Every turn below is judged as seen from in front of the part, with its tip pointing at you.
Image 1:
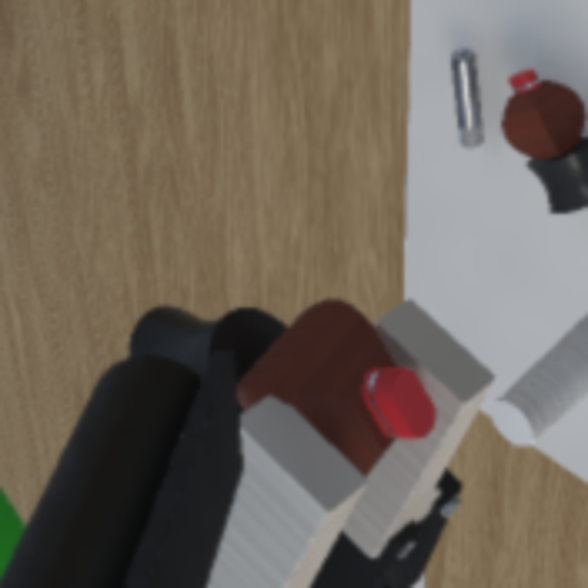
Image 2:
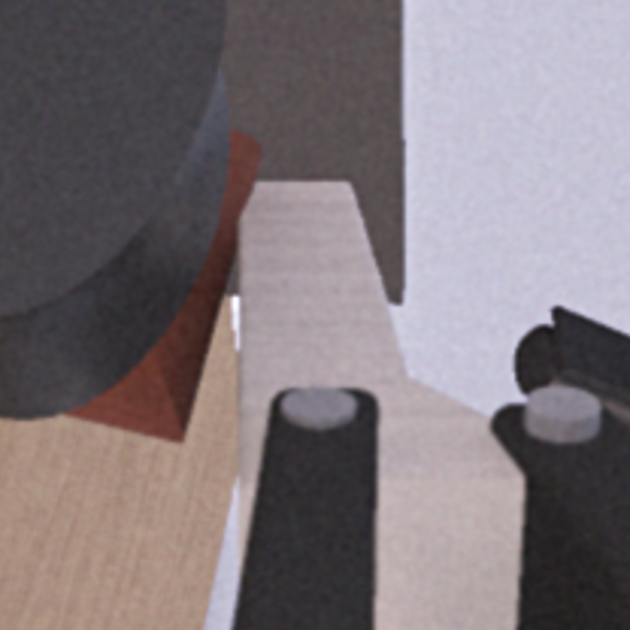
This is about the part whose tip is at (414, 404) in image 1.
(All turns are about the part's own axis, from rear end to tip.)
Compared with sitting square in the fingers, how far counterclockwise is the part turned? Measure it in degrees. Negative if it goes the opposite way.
14
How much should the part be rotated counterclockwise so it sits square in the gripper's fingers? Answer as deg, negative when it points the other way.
-14
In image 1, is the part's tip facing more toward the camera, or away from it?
Toward
